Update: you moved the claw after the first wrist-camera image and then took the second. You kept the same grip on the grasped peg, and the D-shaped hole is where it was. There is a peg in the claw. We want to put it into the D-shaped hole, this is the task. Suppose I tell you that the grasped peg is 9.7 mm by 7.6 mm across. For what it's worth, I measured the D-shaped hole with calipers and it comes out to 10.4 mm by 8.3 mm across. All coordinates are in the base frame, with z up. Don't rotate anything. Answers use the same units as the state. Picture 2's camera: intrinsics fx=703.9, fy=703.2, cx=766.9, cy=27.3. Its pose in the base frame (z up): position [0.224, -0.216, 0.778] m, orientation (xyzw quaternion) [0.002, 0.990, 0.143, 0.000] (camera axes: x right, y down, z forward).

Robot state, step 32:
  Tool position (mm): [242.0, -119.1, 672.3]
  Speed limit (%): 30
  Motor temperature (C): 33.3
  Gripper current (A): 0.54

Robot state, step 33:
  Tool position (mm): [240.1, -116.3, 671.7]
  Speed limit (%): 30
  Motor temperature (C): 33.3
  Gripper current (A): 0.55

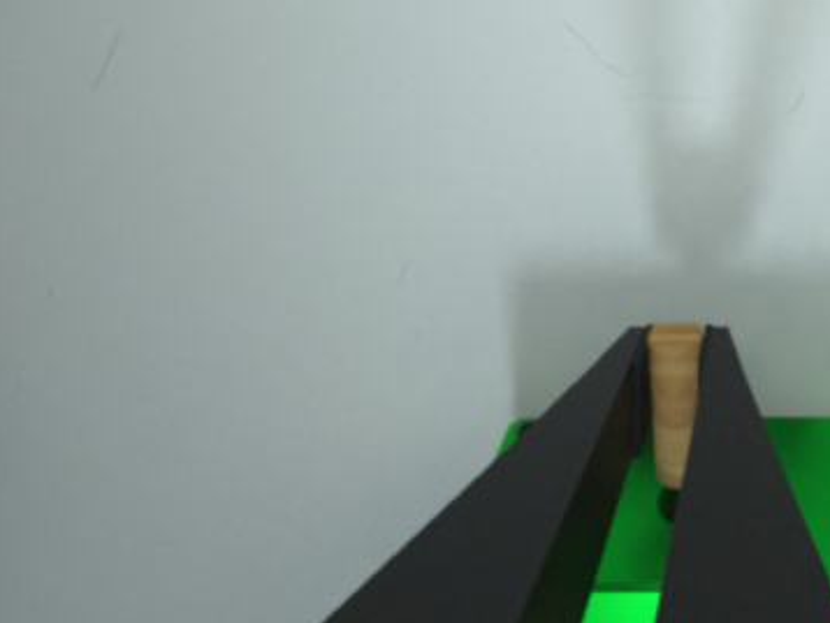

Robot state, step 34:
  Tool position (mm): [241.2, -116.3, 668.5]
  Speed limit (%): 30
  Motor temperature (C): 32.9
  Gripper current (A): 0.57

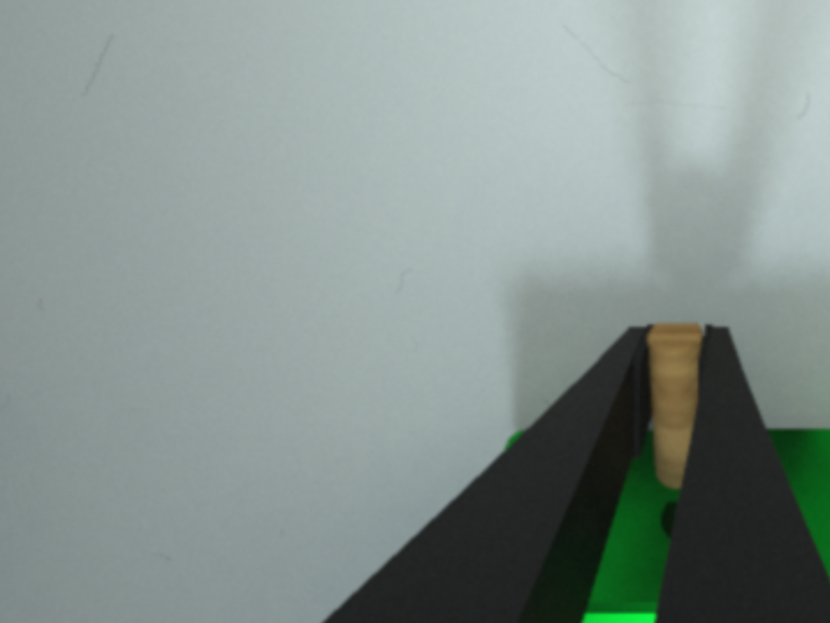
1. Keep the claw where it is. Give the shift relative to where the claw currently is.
[0.0, 0.0, 0.0]
